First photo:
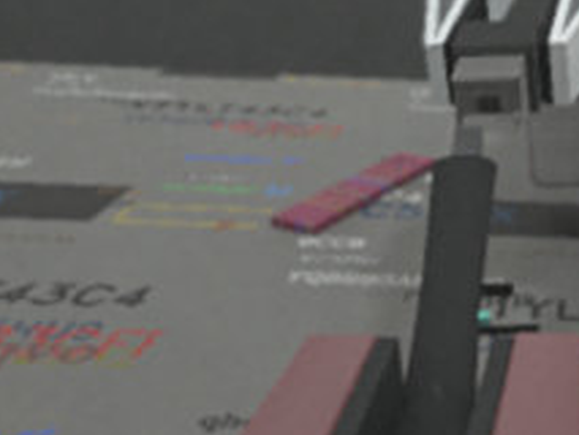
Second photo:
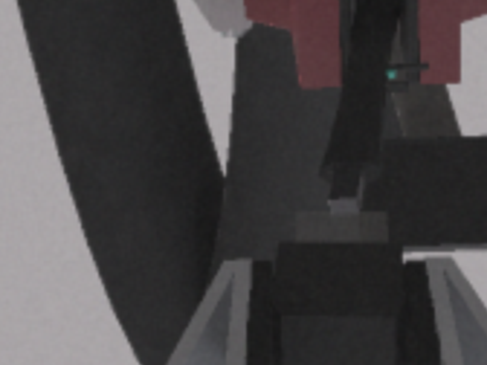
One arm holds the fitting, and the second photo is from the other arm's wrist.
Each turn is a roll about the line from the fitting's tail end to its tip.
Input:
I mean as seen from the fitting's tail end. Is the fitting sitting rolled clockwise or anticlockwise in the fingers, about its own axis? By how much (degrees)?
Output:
clockwise, 5 degrees
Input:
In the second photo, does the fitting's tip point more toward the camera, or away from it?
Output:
toward
